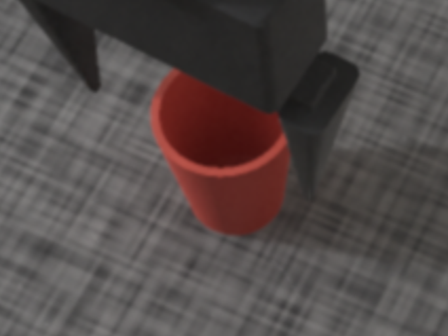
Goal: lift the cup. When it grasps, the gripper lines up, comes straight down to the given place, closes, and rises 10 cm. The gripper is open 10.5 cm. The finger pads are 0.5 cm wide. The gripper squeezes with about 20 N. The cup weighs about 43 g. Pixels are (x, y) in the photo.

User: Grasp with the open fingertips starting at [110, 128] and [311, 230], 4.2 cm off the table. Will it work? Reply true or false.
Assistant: true
